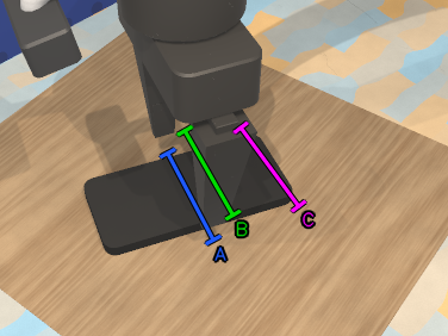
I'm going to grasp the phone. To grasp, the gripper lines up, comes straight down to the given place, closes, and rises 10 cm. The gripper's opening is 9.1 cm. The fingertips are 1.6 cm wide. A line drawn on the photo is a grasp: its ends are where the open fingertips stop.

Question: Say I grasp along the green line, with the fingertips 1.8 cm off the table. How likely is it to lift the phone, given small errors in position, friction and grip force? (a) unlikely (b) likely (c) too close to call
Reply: a
